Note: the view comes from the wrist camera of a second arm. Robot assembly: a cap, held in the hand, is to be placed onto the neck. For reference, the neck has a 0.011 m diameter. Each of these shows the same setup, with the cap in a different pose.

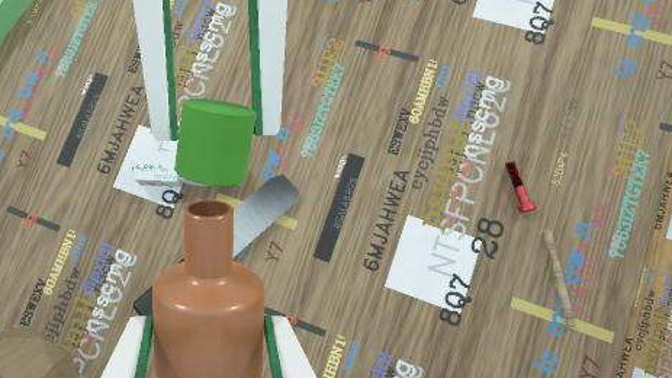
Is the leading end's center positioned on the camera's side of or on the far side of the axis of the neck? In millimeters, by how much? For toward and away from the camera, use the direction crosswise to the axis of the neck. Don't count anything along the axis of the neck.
camera's side, 1.7 mm
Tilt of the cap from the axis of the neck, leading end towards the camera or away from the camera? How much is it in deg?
towards, 1°

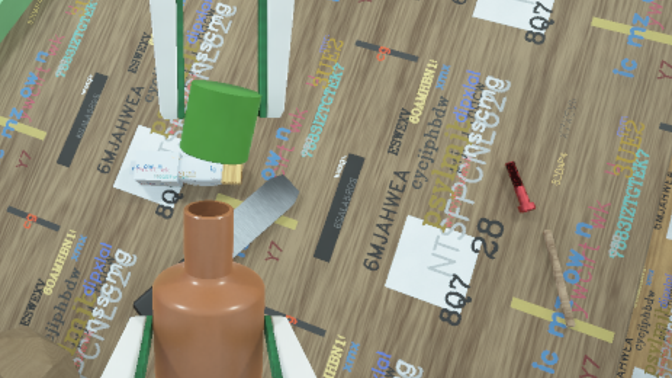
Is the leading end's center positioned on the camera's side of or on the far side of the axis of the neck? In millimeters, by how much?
far side, 3.7 mm
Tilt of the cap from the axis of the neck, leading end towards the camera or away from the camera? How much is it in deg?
towards, 2°

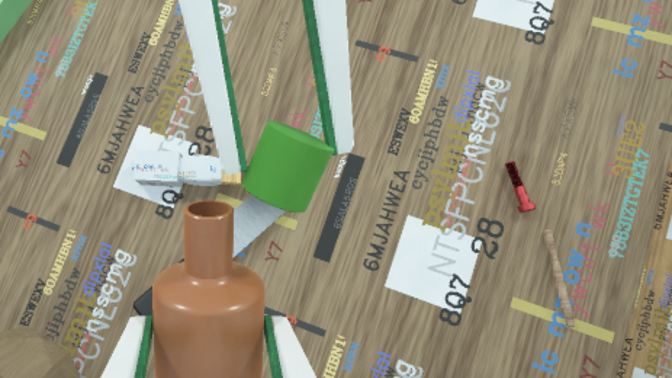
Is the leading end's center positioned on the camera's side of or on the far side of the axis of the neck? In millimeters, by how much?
far side, 0.9 mm
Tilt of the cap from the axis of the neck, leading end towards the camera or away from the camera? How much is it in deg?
towards, 3°

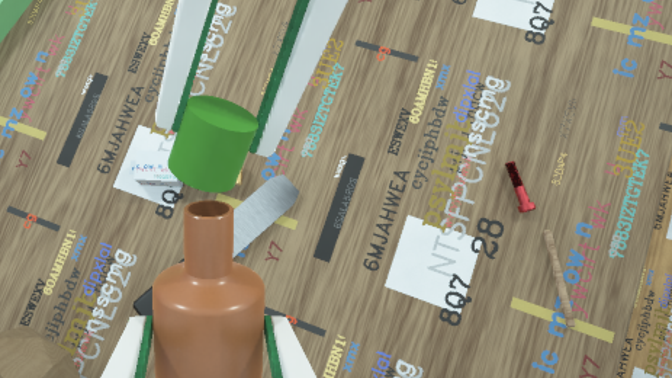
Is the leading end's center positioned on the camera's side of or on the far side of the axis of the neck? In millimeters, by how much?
camera's side, 0.4 mm
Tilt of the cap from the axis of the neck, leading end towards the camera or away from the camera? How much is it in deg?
away, 11°

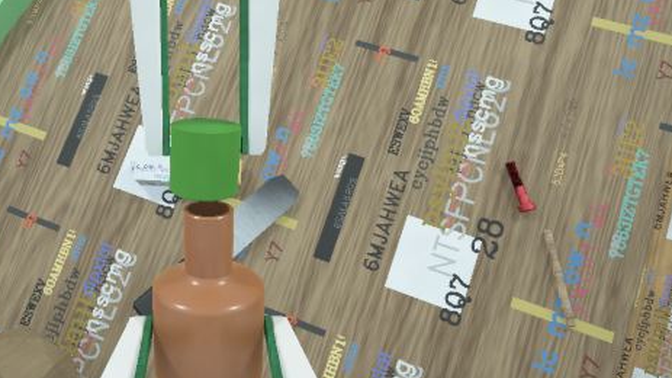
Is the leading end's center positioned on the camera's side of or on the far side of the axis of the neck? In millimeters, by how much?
far side, 2.6 mm
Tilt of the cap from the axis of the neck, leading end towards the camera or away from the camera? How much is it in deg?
towards, 1°

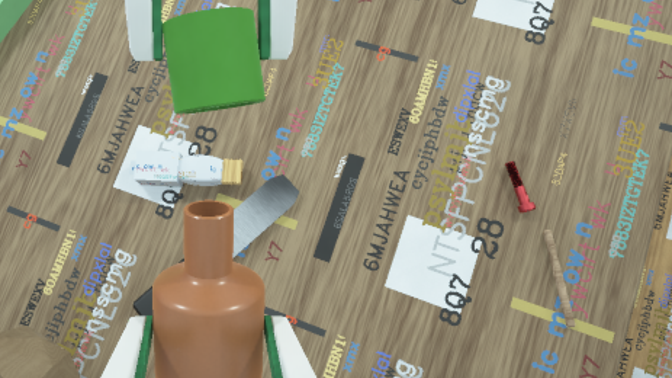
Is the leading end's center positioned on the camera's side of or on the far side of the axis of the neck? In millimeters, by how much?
camera's side, 23.5 mm
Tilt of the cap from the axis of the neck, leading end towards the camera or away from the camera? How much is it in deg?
towards, 14°

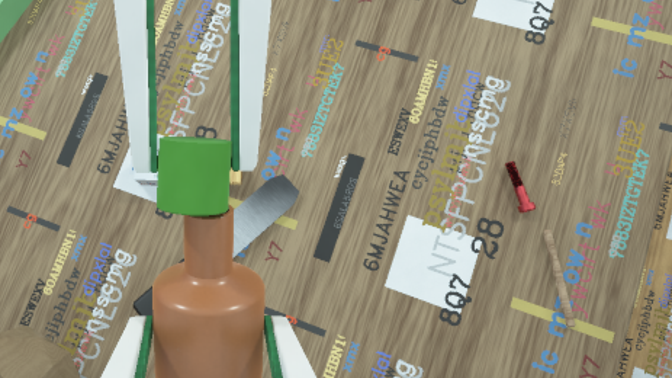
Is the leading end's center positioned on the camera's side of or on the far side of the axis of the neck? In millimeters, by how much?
camera's side, 3.6 mm
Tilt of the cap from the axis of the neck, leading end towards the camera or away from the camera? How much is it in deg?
towards, 10°
